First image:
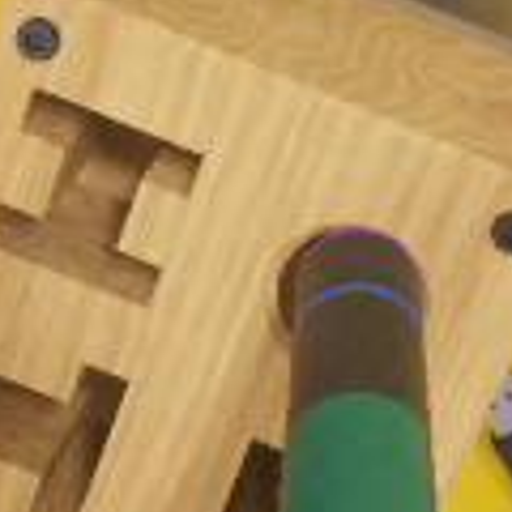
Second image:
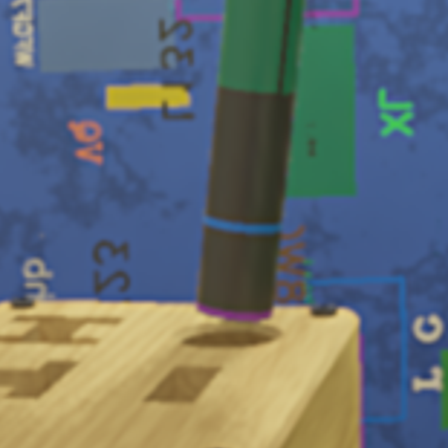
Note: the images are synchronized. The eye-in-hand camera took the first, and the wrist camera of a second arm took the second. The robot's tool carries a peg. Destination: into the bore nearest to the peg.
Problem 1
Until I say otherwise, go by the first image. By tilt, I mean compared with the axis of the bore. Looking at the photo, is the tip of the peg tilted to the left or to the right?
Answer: To the left.
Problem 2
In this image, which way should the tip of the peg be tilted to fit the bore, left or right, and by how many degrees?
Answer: Right, 7 degrees
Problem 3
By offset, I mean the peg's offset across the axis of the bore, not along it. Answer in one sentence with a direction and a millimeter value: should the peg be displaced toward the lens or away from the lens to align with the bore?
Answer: It should be displaced 3.6 mm away from the lens.
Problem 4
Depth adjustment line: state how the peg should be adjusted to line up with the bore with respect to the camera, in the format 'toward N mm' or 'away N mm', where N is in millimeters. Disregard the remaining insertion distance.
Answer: away 3.6 mm
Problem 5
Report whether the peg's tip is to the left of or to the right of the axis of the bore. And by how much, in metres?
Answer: right, 0.0006 m
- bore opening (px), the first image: [346, 303]
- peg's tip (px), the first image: [358, 284]
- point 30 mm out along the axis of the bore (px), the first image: [300, 444]
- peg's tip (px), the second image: [234, 312]
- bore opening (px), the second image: [227, 334]
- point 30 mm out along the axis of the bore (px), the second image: [222, 140]
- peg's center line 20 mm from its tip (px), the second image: [247, 185]
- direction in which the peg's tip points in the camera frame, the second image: [-0.09, 0.97, 0.20]
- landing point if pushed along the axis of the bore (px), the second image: [234, 328]
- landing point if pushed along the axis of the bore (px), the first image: [361, 273]
